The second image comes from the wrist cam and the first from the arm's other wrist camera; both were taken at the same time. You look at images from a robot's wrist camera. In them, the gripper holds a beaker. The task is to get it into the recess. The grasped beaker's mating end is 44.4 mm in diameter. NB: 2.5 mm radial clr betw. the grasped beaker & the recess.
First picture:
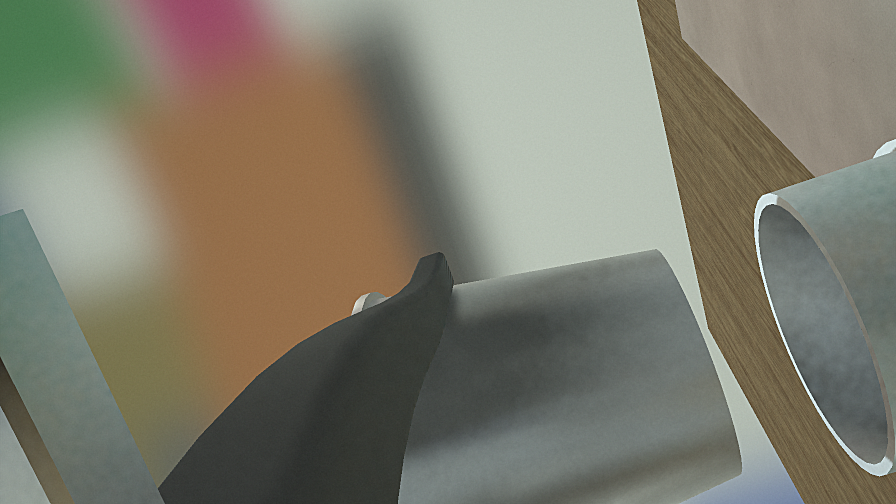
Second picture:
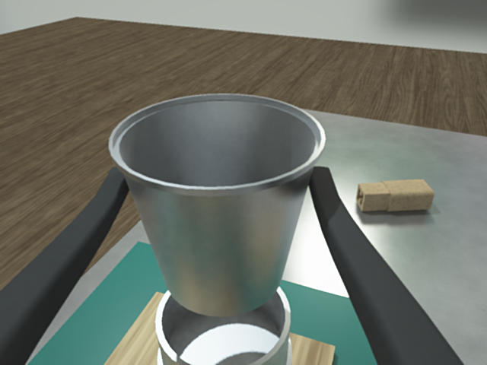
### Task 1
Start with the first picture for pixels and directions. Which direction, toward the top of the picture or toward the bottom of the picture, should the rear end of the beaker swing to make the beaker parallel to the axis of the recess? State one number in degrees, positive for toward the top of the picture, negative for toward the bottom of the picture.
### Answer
0
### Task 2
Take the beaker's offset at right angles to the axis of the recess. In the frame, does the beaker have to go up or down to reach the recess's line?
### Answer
It has to go down in the frame.
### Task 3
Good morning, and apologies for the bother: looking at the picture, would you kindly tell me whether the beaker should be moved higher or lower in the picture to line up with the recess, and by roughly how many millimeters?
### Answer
Lower, by 2 mm
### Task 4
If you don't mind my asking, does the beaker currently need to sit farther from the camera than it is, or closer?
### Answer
closer
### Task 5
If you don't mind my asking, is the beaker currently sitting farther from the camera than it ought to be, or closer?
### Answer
farther
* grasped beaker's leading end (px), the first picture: (694, 358)
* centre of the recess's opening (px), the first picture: (815, 330)
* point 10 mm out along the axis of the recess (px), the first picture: (761, 347)
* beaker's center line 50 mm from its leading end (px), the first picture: (447, 435)
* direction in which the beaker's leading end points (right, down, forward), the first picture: [0.94, -0.32, -0.13]
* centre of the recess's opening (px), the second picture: (223, 312)
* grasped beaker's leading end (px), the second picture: (224, 267)
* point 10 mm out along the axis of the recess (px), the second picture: (222, 294)
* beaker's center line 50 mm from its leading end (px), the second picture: (219, 151)
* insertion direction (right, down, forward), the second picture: [0.00, 0.86, 0.52]
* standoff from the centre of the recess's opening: 22 mm
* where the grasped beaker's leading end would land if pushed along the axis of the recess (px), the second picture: (225, 307)
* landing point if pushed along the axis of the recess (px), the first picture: (809, 323)
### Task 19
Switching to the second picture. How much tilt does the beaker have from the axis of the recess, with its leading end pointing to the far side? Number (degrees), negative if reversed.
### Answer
0
